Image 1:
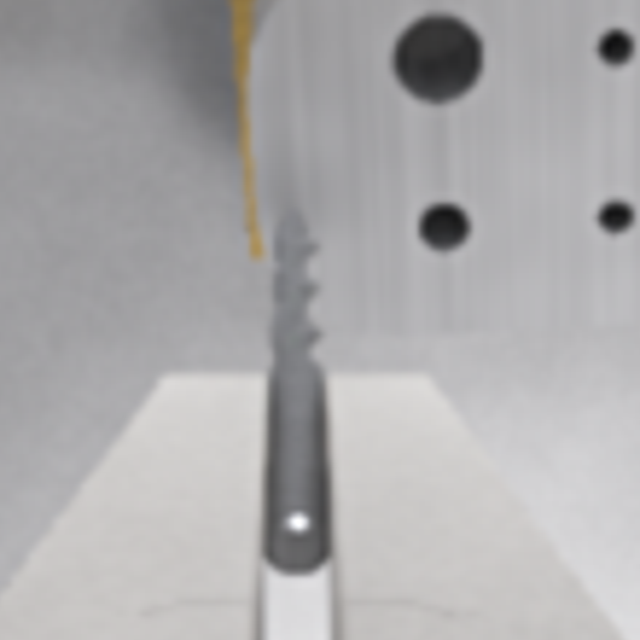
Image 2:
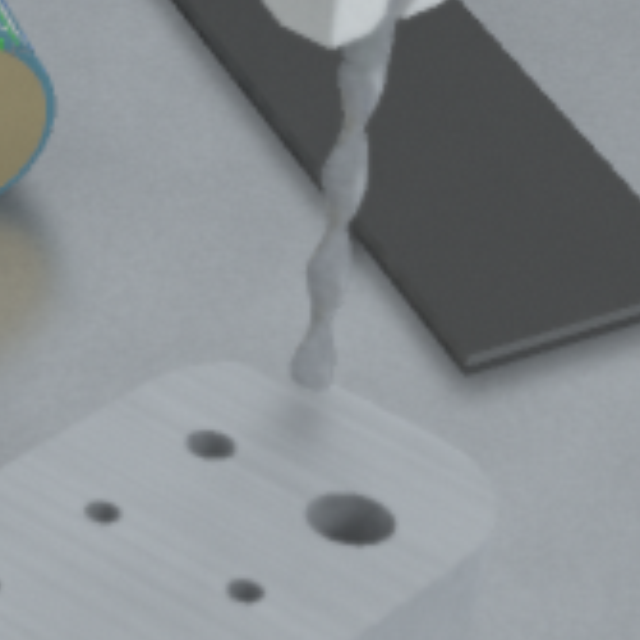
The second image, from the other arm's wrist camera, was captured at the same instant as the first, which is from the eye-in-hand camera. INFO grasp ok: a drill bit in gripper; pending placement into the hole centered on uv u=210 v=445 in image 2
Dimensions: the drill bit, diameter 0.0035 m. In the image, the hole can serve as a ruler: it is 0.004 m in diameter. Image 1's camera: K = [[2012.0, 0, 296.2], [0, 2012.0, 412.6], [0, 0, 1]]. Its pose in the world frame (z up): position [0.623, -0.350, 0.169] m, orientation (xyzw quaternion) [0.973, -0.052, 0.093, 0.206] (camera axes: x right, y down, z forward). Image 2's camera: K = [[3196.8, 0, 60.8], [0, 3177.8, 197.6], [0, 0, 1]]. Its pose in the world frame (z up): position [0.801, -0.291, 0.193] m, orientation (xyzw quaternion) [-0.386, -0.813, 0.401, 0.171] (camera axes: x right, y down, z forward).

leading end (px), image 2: (309, 383)
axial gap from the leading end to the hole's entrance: 1 mm
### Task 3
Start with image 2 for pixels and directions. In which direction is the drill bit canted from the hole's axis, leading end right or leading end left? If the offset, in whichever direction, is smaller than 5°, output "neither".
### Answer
neither
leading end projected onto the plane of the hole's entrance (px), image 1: (296, 224)
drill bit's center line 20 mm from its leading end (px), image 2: (347, 161)
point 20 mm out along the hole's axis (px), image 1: (464, 325)
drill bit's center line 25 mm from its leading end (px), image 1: (296, 354)
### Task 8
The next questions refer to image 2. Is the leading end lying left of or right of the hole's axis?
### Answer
right
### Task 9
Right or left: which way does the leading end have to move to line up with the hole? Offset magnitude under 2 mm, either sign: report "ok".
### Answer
left
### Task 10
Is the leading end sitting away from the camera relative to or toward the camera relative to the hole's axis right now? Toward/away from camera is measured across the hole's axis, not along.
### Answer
away
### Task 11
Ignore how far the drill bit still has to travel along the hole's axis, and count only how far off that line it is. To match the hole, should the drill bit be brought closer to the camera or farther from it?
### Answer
Closer
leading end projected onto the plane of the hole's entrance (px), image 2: (307, 396)
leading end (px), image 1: (296, 229)
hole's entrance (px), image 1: (444, 227)
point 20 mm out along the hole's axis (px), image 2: (243, 218)
